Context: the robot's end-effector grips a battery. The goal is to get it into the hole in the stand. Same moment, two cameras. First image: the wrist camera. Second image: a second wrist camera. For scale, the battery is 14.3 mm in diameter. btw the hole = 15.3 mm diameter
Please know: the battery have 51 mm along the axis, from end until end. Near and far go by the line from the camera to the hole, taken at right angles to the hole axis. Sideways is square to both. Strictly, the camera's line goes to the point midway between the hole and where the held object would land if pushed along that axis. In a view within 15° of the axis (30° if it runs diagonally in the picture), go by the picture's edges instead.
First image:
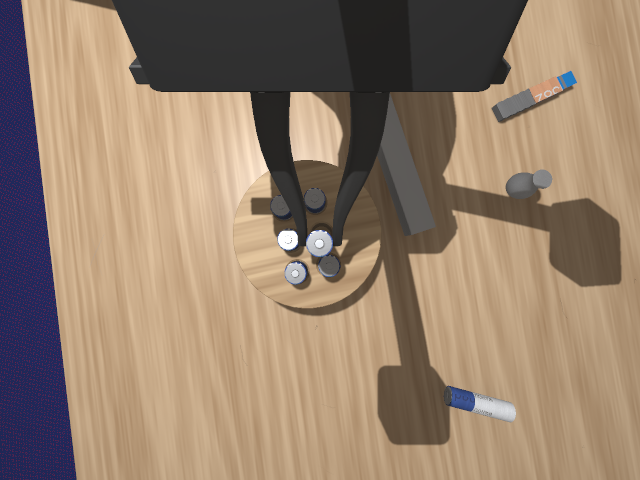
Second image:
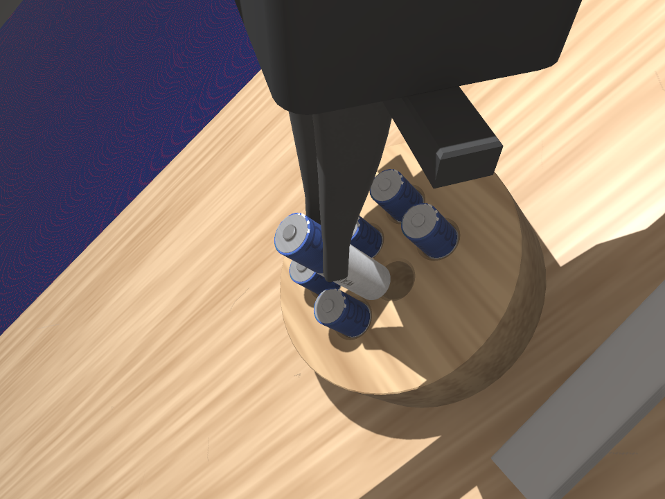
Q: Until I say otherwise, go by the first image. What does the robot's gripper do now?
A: Swing the battery's tail end 2° up in the image, pivoting on its tip. Move the battery 0.7 mm right and 6.1 mm up in the image. Then push it straight in.
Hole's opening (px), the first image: (321,233)
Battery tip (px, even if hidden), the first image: (320,242)
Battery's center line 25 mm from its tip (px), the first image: (320,242)
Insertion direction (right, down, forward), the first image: [0.00, 0.03, 1.00]
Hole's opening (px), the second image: (394,279)
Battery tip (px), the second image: (374,282)
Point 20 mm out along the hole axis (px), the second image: (368,261)
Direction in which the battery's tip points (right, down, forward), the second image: [0.59, 0.35, 0.73]
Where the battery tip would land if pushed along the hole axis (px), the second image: (380,285)
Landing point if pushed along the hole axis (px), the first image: (320,242)
